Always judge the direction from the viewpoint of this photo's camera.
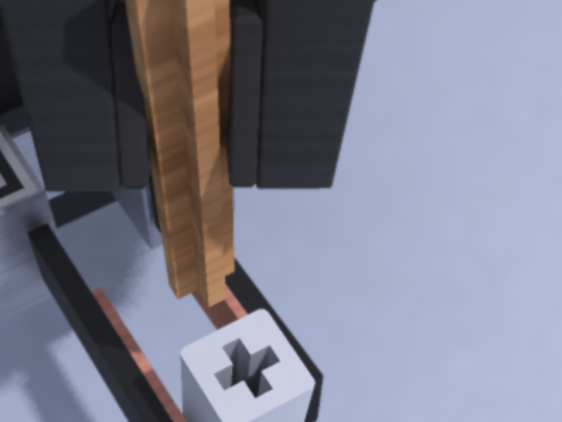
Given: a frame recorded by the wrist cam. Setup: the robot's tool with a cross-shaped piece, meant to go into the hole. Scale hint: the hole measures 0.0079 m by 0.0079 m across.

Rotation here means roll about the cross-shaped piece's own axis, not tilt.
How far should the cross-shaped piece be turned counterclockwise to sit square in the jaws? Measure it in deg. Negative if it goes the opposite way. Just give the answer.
-28

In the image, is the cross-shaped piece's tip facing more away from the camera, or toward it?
Away
